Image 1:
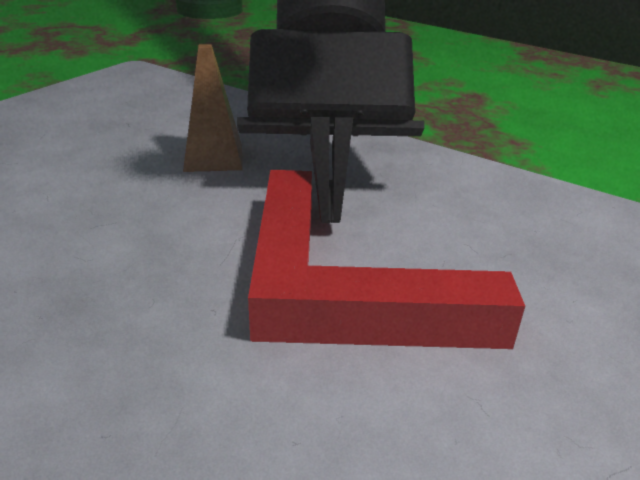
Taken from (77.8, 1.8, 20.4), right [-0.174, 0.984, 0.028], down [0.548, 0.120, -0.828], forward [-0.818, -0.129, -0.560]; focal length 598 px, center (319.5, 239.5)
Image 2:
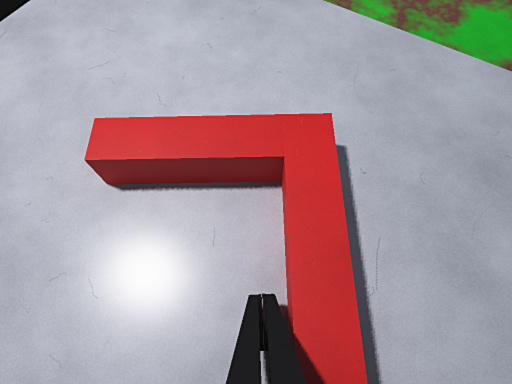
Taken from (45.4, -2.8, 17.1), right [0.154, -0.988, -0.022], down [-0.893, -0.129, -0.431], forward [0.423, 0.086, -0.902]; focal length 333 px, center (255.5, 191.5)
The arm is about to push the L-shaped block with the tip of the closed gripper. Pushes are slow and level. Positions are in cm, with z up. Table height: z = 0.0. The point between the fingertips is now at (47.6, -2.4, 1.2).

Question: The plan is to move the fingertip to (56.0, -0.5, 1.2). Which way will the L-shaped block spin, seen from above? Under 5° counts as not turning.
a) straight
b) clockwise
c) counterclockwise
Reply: a

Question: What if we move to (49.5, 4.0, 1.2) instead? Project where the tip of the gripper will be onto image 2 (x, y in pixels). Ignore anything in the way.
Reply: (141, 237)

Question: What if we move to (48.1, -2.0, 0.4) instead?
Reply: (256, 287)

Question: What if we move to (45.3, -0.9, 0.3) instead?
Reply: (223, 345)

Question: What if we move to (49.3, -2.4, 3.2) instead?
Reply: (267, 249)

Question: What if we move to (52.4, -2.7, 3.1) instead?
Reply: (285, 186)
